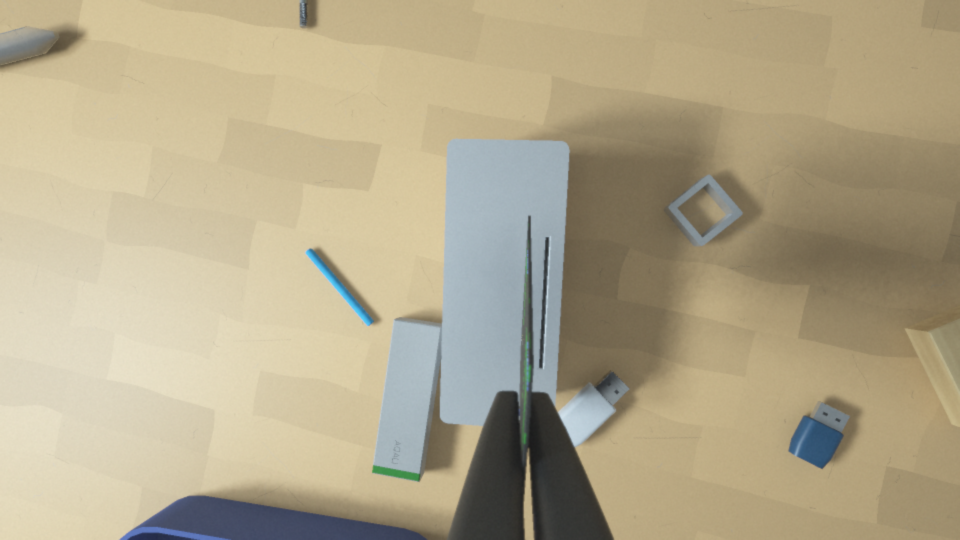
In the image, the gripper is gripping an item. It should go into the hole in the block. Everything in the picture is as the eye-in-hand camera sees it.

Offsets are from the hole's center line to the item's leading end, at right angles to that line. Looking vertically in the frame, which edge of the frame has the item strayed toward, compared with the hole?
The top edge
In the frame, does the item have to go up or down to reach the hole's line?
It has to go down in the frame.
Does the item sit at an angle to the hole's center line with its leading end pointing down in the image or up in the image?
up
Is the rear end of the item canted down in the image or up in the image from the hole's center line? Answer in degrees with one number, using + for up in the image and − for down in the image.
-18.1
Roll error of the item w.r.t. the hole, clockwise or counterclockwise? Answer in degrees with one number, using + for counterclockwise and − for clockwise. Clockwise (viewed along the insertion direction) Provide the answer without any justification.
-0.4
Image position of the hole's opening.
[544, 303]
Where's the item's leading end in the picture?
[525, 286]
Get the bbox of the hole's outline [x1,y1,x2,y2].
[538, 238, 549, 367]
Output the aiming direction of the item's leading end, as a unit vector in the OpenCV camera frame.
[0.09, -0.41, 0.91]
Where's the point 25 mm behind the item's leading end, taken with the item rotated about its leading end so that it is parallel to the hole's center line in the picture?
[524, 298]
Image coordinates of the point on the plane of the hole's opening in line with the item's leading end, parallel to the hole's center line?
[525, 278]
